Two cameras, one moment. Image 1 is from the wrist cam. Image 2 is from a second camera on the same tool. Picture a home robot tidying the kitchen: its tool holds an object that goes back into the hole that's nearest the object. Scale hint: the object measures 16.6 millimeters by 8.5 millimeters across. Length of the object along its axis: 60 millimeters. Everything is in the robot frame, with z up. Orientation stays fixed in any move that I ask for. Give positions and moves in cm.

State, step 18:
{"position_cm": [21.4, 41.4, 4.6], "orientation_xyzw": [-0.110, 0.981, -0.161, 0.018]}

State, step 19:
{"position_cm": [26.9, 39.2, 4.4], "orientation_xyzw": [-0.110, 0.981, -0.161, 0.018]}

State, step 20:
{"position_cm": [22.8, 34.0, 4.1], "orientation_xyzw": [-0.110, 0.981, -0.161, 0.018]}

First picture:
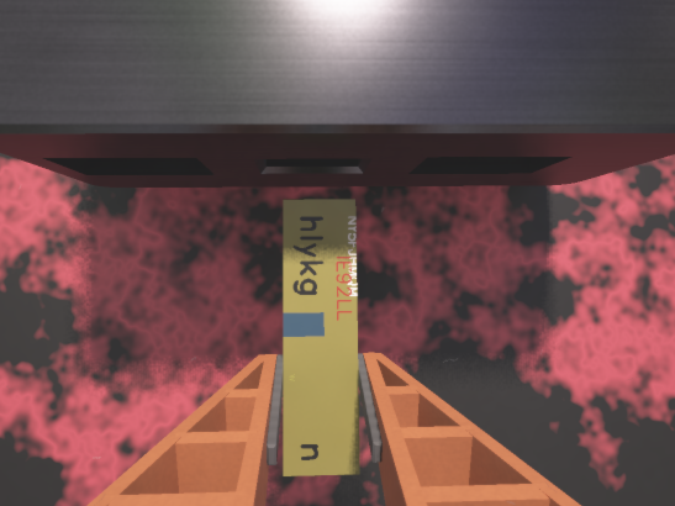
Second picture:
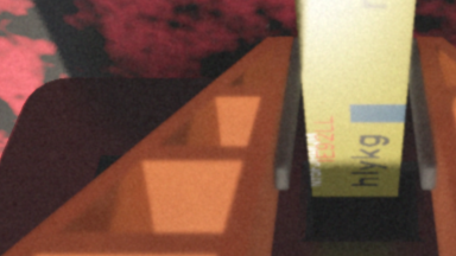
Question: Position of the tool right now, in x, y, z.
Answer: [22.8, 34.0, 4.1]
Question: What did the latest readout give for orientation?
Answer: [-0.110, 0.981, -0.161, 0.018]
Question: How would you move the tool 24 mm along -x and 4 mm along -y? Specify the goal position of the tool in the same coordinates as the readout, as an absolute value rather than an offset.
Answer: [20.4, 33.6, 4.1]
